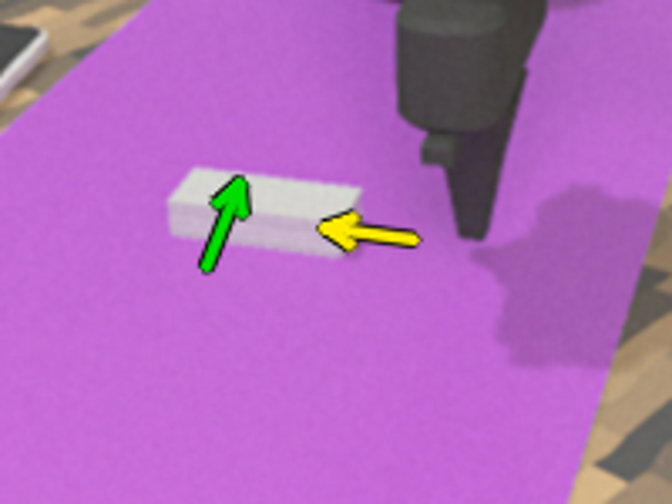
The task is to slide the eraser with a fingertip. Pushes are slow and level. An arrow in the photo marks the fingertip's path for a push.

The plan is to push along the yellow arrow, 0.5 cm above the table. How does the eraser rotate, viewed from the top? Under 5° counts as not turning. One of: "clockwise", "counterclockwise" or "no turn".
no turn
